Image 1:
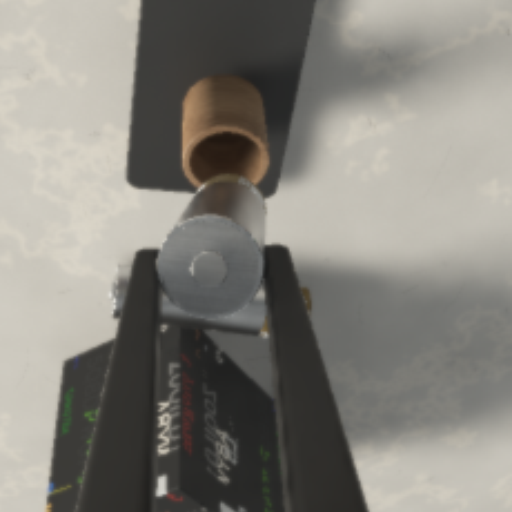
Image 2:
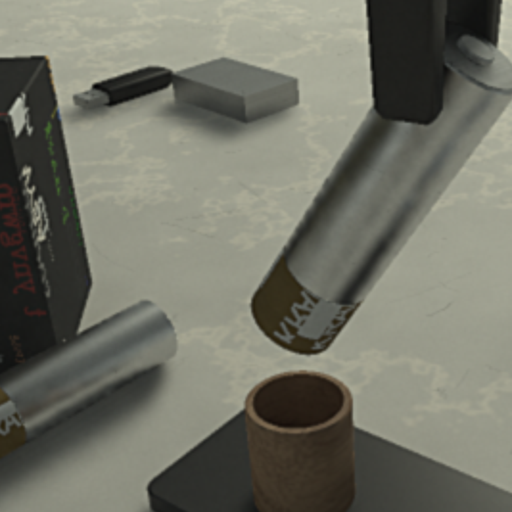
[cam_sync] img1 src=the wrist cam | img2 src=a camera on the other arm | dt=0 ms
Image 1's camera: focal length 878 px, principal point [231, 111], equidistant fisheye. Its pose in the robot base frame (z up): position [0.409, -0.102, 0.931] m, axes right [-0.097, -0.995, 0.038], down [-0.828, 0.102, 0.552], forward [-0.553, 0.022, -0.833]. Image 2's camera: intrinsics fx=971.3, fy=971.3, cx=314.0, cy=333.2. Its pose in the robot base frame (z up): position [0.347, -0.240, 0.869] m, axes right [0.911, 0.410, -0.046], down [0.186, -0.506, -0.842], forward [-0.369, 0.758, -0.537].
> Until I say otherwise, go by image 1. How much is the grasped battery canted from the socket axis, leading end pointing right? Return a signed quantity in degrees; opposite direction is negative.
3

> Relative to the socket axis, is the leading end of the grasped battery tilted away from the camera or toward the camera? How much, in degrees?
Away, 32°

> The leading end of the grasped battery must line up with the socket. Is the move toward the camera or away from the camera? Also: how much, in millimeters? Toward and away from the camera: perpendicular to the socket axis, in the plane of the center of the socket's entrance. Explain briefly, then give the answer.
Image 1: leading end at [229, 211], socket at [226, 162]
Image 2: leading end at [291, 320], socket at [298, 400]
Let g be the gap along the axis, d the offset away from image 1's camera, and s the offset to the right in image 1
s ≈ 0.1 mm
In image 1 it looks 12.0 mm out along the axis: 0.6 g + 0.8 d = 12.0
In image 2 it looks -0.2 mm across the axis (right is positive): -0.86 d - 0.51 s = -0.2
Solving: g = 19.8 mm, d = 0.2 mm
Final answer: Toward, 0.2 mm
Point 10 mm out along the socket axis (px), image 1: [227, 185]
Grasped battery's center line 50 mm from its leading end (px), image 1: [215, 251]
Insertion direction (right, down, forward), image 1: [-0.04, -0.55, 0.83]
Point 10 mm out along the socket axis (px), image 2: [295, 360]
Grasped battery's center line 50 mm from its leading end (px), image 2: [423, 127]
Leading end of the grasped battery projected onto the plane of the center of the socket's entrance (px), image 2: [297, 400]
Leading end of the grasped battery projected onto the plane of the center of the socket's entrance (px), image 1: [226, 162]
